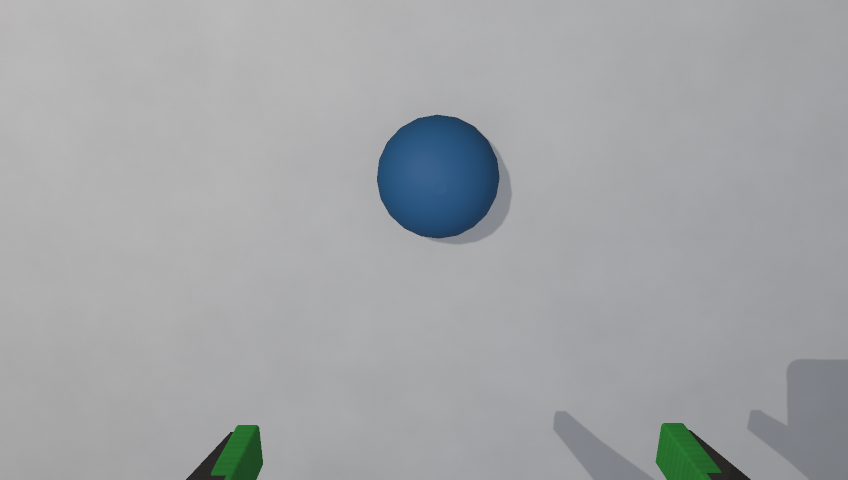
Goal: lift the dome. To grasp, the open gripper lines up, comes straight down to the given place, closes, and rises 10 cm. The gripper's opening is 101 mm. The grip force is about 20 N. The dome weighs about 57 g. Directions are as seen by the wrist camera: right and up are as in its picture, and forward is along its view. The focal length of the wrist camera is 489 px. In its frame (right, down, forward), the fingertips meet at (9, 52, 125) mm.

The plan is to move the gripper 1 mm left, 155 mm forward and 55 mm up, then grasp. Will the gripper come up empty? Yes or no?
Yes

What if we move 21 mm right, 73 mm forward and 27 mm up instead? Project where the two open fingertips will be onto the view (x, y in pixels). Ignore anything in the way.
(373, 303) and (623, 302)

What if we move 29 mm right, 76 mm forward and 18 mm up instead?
(393, 323) and (638, 322)
